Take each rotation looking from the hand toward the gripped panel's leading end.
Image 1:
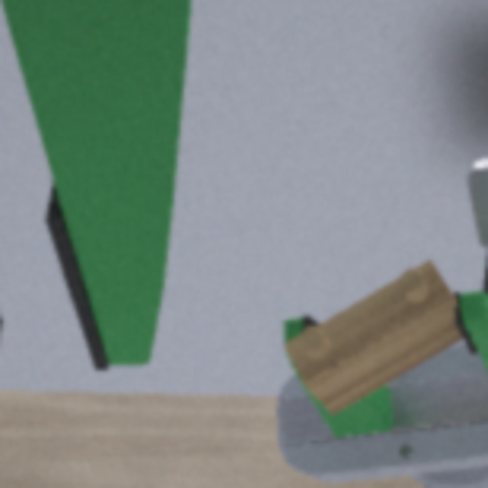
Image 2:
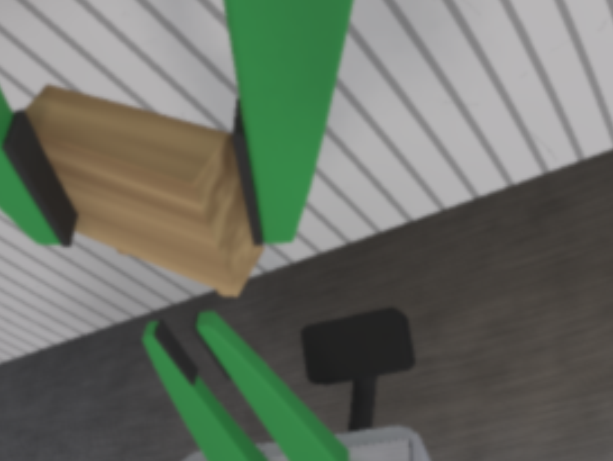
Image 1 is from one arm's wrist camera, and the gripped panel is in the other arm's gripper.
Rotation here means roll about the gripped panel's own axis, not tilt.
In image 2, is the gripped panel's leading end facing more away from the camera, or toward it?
Away
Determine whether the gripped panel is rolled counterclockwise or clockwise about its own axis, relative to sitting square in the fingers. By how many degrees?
Clockwise, 24.6°
